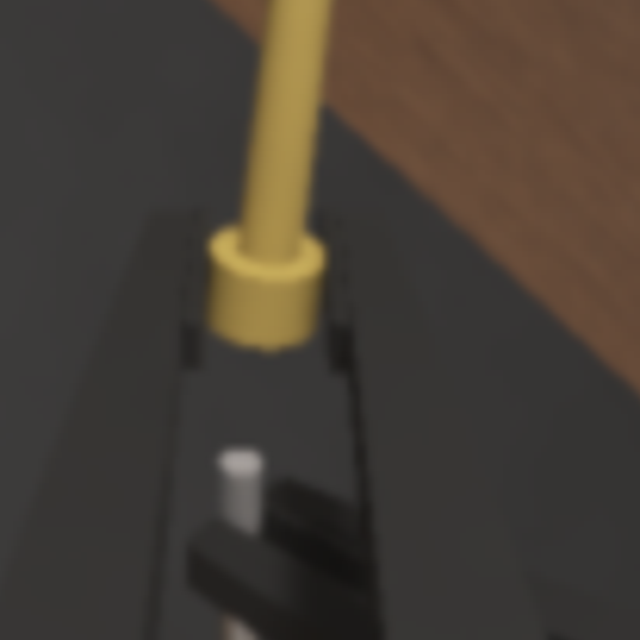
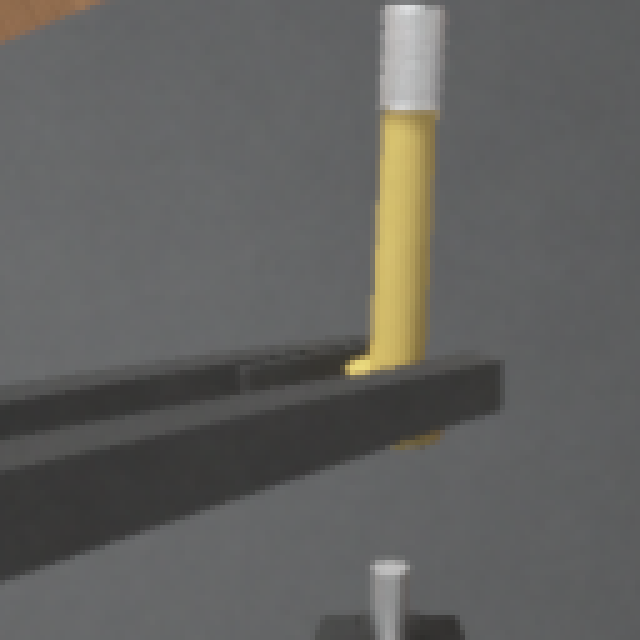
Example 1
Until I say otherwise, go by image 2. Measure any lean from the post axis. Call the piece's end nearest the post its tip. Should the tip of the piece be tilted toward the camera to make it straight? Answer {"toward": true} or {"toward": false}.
{"toward": true}
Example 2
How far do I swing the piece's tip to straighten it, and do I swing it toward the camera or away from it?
3°, toward the camera
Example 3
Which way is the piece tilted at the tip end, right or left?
Left
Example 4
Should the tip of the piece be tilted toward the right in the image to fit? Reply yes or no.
yes
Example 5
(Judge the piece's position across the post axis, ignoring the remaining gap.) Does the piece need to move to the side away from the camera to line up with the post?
Yes
